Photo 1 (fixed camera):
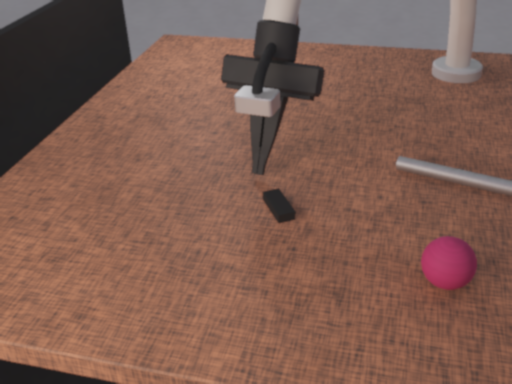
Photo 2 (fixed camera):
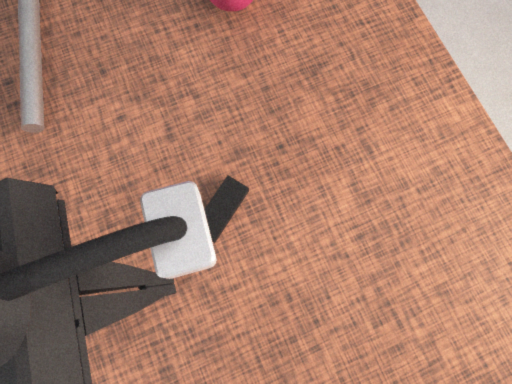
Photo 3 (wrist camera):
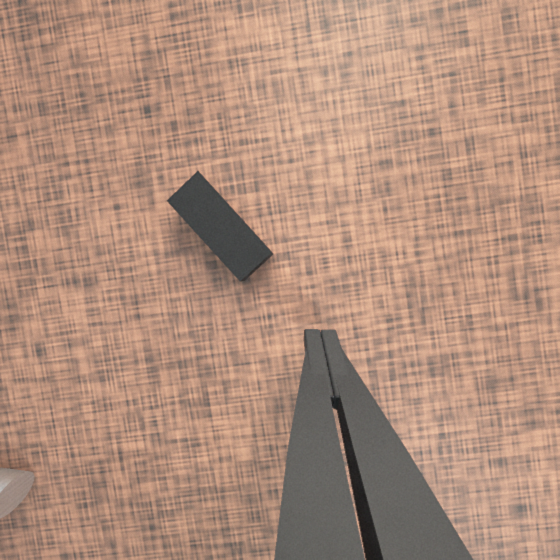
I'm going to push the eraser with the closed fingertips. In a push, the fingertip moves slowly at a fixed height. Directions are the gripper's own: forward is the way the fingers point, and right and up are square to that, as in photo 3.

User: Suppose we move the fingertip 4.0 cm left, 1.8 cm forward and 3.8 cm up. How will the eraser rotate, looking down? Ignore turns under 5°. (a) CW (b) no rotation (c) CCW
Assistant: b

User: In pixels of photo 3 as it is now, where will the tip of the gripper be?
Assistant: [248, 257]
